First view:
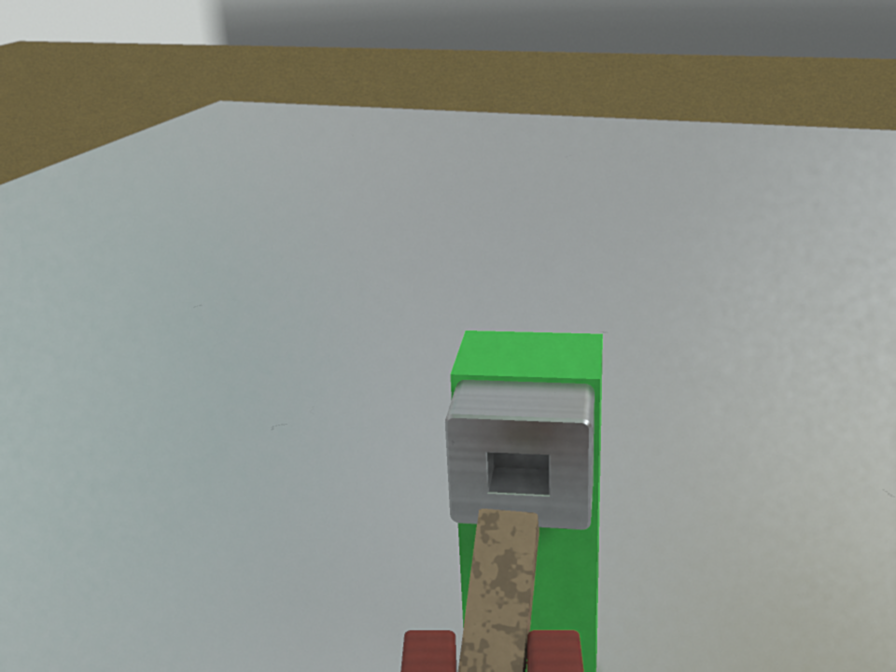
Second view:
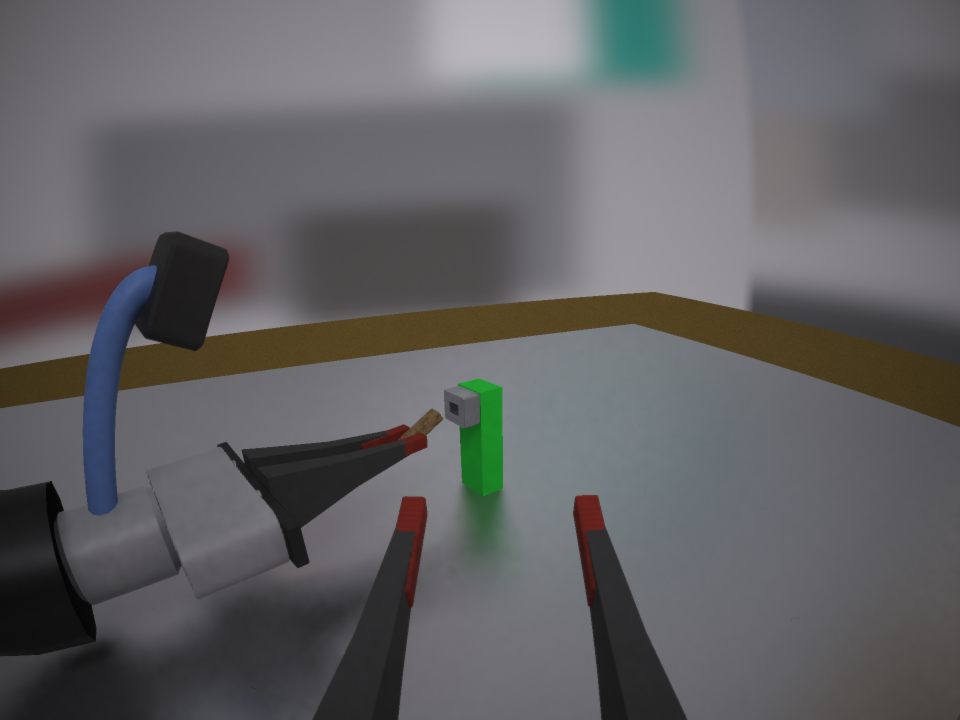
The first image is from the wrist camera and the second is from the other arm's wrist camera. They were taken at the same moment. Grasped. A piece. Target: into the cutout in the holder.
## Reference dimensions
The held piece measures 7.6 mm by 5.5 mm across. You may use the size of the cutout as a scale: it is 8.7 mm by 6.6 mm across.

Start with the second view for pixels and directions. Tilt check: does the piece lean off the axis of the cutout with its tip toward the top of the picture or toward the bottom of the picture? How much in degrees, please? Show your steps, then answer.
Tip at [437, 413]
10 mm back along its center line: [424, 425]
If it were straight, that would be at [422, 417]
The difference has a component of 8.4 px toward the bottom of the picture
At about 1.85 px/mm, that's 8.4 / 1.85 = 4.5 mm
Its tail end leans asin(4.5 / 10) = 27° that way, so its tip points toward the top of the picture
Final answer: Up, 27°
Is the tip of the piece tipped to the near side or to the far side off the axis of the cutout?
Near side
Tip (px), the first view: [509, 518]
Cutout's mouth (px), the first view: [518, 474]
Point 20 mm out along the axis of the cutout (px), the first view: [502, 562]
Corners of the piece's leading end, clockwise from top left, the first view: [482, 508], [534, 512], [536, 527], [485, 523]
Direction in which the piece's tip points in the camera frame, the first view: [0.14, -0.83, 0.55]
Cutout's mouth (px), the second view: [453, 408]
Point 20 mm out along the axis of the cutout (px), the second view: [423, 417]
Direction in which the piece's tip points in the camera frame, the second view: [0.69, -0.64, 0.34]
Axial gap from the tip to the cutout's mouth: 10.5 mm
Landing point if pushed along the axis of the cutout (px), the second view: [453, 408]
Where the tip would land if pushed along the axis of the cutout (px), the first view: [517, 474]
